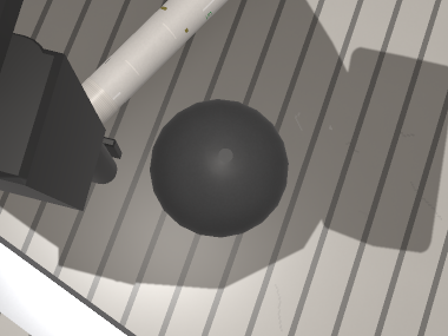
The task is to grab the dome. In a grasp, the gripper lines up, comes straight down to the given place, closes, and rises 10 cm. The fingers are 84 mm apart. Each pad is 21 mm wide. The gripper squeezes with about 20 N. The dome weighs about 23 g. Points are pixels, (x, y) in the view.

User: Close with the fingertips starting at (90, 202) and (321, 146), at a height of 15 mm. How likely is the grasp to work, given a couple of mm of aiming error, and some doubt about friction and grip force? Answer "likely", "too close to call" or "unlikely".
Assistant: too close to call
